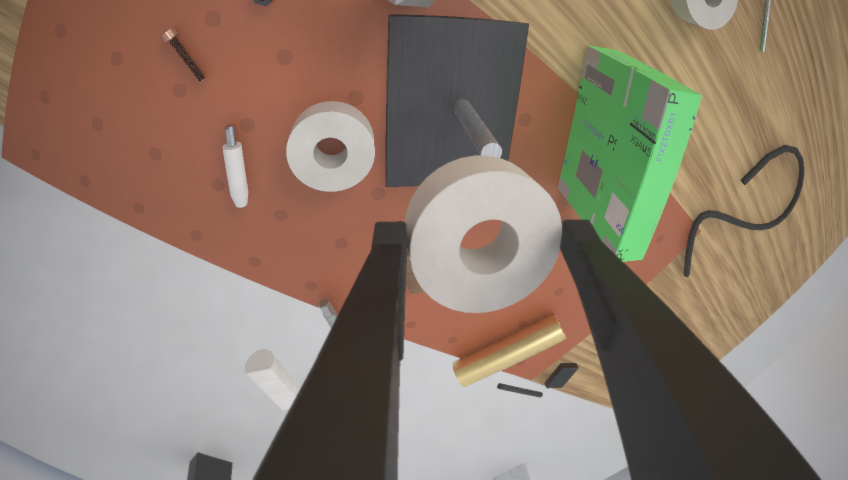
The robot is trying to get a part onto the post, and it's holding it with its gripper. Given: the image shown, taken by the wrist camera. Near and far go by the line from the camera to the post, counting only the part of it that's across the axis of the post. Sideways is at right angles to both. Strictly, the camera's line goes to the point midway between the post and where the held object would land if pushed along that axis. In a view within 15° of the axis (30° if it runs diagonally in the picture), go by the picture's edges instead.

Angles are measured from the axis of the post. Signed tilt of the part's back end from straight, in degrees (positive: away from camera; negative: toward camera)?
-10°

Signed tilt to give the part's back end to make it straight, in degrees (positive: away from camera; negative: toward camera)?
+10°

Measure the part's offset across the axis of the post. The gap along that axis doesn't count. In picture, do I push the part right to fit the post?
Yes

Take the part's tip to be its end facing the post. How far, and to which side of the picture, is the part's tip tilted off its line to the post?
5° to the left
